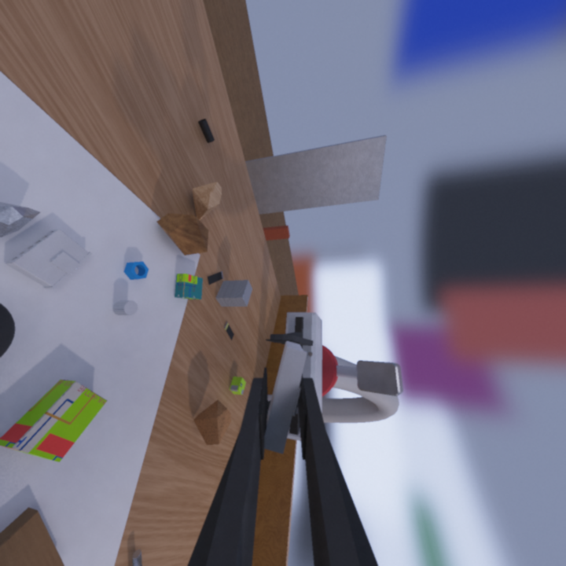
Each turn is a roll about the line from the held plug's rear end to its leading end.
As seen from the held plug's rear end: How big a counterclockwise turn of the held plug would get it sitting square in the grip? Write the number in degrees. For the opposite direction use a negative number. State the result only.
14.9
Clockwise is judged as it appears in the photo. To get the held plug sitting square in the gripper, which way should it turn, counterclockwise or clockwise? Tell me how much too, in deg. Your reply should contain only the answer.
Counterclockwise, 14.9°
